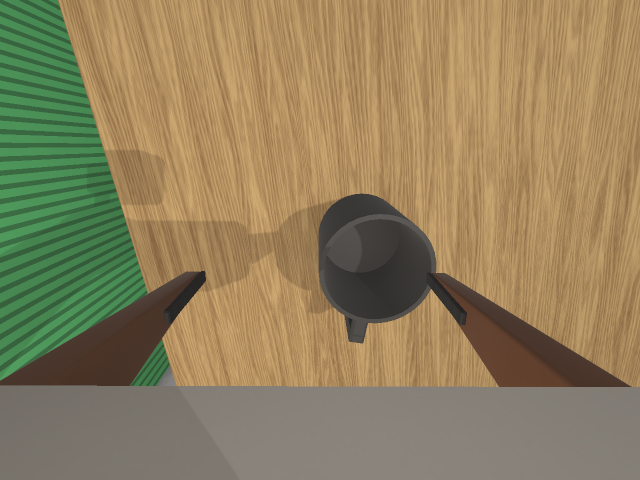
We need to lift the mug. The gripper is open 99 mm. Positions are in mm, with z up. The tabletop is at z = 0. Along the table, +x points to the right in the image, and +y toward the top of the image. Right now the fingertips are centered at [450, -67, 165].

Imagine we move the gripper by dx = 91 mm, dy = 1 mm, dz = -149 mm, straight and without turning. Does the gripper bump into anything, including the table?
Yes.
